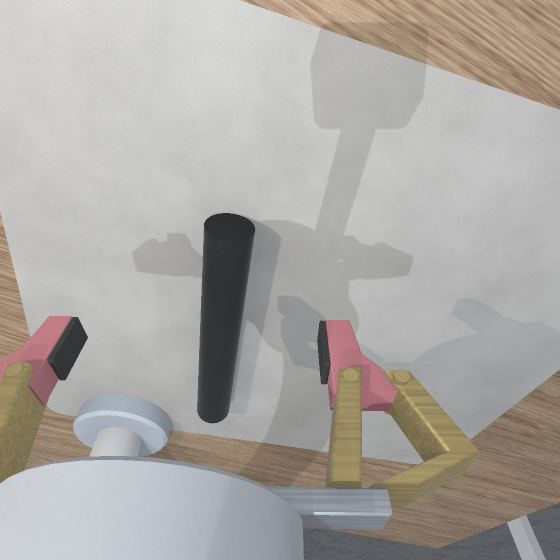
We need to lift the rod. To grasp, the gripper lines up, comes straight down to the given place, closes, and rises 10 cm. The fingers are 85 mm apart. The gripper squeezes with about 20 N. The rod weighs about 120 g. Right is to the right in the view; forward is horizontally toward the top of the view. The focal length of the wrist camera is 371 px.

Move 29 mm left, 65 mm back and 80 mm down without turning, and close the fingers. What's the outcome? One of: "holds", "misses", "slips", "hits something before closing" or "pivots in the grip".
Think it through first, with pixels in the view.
Open fingertips: [124, 303] and [257, 305]
Their height above the table: 25 mm
Way in: clear.
The fingers overlap it by 4 mm from their tips.
They meet a corner or a slope.
That's too steep for friction to hold.
Answer: slips
